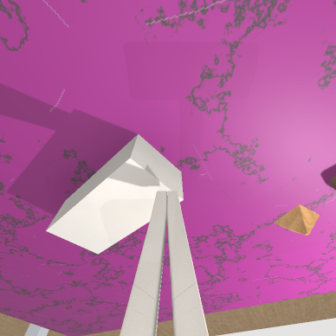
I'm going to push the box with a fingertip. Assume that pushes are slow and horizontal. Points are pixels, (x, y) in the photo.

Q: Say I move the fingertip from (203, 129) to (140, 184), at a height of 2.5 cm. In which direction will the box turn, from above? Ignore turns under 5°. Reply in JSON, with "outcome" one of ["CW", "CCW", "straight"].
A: {"outcome": "straight"}
